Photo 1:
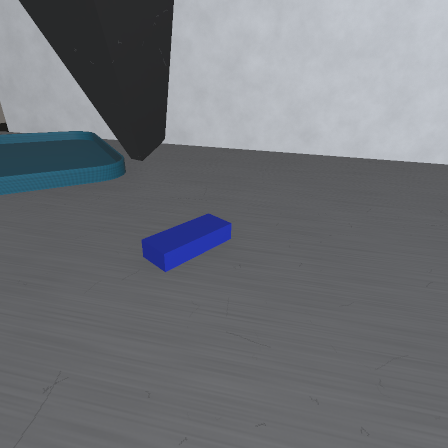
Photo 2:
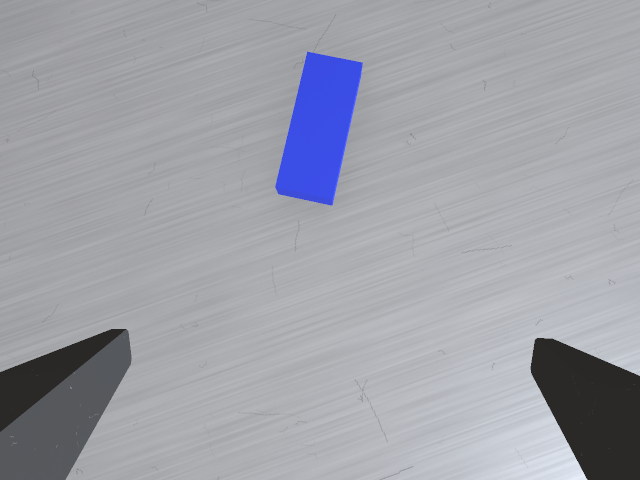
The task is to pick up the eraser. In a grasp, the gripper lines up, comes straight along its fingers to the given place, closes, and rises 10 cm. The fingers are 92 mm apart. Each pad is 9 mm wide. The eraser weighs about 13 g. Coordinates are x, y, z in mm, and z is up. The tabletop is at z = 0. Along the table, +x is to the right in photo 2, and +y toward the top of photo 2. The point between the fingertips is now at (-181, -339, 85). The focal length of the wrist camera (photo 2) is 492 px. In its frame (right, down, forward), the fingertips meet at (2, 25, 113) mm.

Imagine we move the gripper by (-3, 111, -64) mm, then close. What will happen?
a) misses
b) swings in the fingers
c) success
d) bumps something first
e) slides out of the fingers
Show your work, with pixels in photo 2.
Open fingertips: (203, 41) and (441, 43)
Their height above the table: 21 mm
Way in: clear.
Between the pads: nothing. They close 8 mm short of it.
Answer: a

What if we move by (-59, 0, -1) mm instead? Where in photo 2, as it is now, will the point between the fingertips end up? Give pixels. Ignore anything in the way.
(74, 348)

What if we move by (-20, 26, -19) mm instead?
(256, 245)
